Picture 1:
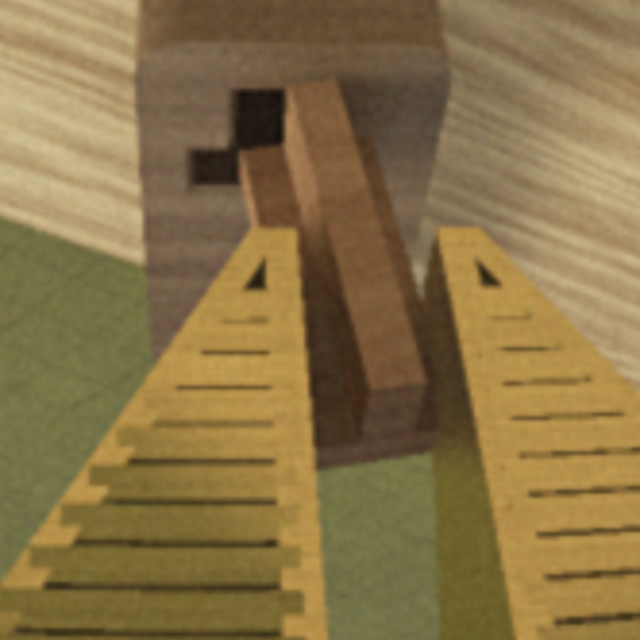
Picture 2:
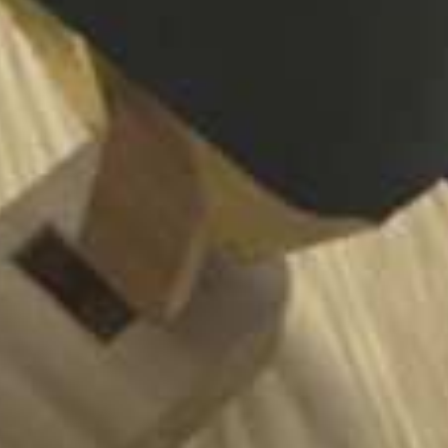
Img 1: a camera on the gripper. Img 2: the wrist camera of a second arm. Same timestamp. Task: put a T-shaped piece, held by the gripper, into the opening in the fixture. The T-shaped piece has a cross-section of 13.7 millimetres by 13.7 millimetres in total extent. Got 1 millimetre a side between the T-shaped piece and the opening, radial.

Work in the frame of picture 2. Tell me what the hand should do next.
Tilt the T-shaped piece's back end 7° to the left and 5° further from the camera, pivoting on its tip. Shift the T-shaped piece 5.7 mm to the left. Then push it straight in.
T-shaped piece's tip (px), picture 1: x=307, y=127
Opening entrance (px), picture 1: x=267, y=144
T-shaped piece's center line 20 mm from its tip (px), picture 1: x=351, y=286
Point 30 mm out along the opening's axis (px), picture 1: x=276, y=395
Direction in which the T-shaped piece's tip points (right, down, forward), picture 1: [-0.15, -0.74, 0.65]
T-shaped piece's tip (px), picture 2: x=156, y=254
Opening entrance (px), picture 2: x=107, y=259
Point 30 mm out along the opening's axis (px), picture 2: x=112, y=110
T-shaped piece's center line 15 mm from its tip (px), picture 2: x=177, y=195
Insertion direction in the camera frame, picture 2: [-0.03, 0.61, 0.79]
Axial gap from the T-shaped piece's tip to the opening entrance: 1.2 mm
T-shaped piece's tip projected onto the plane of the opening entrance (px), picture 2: x=155, y=259
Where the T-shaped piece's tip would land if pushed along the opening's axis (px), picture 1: x=307, y=119
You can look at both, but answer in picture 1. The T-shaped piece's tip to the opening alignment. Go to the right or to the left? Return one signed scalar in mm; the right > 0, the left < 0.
-4.3
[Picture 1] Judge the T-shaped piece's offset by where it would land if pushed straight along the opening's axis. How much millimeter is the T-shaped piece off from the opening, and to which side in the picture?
4.3 mm to the right
